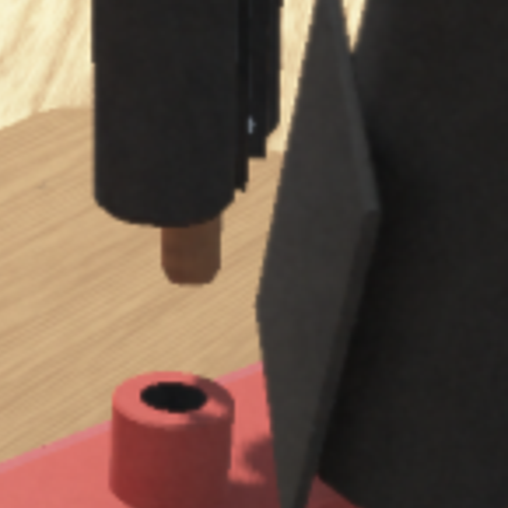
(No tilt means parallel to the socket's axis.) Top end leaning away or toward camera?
away
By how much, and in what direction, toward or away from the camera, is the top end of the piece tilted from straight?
8° away from the camera
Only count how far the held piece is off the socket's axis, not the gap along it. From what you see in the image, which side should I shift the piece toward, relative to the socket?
The left
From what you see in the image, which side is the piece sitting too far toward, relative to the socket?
The right
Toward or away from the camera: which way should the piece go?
Toward the camera
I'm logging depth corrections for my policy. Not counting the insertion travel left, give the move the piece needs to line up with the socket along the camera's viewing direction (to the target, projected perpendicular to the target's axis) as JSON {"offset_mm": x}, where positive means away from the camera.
{"offset_mm": -9.0}
